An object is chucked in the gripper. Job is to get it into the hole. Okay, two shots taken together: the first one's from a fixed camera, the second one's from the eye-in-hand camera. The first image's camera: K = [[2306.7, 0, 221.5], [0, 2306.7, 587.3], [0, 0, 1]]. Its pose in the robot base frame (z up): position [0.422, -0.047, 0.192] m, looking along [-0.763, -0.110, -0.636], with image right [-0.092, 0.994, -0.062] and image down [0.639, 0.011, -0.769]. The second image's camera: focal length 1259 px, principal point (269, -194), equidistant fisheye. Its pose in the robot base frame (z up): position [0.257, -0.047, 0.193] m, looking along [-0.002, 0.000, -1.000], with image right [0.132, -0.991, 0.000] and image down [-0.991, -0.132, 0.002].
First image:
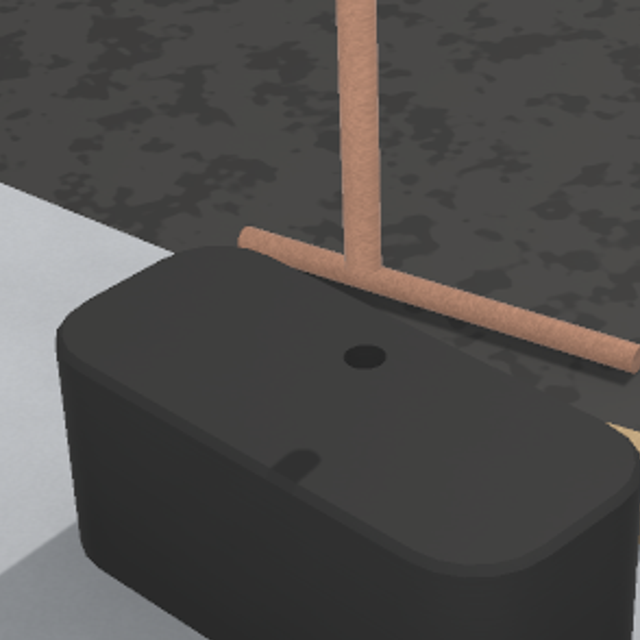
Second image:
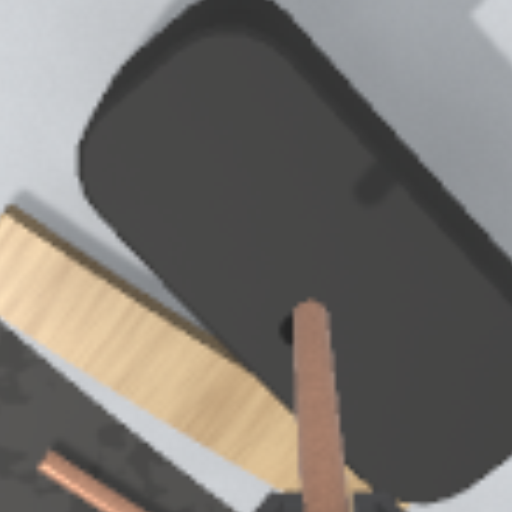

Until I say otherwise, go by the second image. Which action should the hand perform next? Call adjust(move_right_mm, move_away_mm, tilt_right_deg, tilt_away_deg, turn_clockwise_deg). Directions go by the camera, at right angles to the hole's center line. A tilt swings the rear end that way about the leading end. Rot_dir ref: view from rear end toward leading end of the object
adjust(-1.4, 10.3, 0, 0, 0)
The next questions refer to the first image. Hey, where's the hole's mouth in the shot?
(365, 356)
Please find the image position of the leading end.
(363, 265)
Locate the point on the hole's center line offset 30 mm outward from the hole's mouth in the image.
(359, 137)
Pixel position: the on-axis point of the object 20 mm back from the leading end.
(358, 105)
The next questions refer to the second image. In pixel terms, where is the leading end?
(309, 317)
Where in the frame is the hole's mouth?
(299, 330)
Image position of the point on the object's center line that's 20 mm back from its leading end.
(315, 391)
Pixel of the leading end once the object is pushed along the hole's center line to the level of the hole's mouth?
(305, 260)
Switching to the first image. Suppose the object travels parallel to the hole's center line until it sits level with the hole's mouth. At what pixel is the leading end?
(366, 406)
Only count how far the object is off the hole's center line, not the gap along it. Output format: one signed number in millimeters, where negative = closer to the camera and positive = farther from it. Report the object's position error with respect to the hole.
-10.4
